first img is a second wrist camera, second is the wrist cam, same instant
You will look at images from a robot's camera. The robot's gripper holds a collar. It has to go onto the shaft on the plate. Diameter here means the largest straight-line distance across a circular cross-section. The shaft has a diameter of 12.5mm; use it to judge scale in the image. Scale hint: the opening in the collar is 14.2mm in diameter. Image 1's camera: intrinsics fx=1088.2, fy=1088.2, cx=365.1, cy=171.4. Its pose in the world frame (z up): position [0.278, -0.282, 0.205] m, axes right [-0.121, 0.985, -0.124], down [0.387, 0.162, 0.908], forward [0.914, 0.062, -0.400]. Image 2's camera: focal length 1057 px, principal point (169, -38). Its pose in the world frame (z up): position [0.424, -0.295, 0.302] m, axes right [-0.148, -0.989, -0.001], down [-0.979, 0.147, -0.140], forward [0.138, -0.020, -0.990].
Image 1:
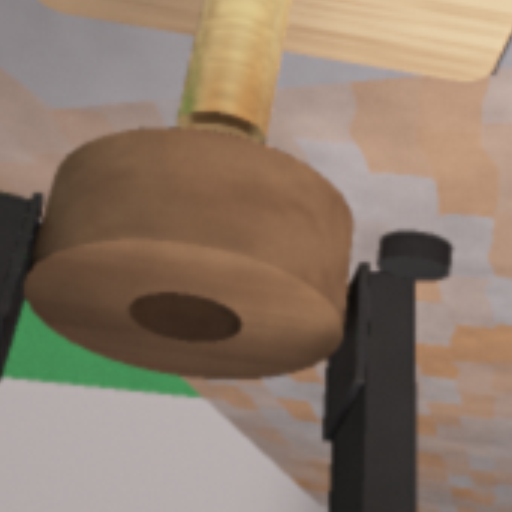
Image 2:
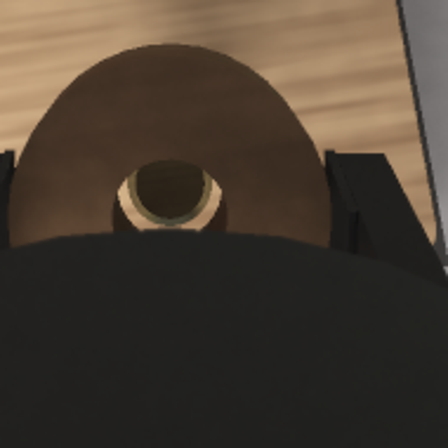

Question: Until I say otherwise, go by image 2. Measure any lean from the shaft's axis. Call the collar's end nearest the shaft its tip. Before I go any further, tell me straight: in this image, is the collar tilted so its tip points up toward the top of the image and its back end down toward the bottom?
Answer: Yes
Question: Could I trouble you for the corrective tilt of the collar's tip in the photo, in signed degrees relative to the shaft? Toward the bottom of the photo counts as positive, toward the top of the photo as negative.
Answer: +9°
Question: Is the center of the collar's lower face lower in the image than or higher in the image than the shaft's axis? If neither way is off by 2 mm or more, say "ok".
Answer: ok
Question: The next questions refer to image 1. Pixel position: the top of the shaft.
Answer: (219, 139)
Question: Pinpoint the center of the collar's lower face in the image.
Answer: (205, 212)
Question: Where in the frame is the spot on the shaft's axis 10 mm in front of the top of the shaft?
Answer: (206, 207)
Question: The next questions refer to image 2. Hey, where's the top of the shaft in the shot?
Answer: (169, 183)
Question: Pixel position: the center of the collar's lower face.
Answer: (169, 187)
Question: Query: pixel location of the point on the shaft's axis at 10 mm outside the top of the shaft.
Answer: (169, 188)
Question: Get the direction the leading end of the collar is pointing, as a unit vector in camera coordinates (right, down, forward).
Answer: [0.00, -0.02, 1.00]
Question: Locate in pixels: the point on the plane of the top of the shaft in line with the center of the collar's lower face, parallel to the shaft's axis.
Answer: (169, 182)
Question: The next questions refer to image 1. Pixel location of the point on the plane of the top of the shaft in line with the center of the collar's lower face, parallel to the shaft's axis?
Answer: (219, 140)
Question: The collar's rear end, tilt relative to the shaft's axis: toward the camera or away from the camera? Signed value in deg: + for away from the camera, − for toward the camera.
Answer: -9
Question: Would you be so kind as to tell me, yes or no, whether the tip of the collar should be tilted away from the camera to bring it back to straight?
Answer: No
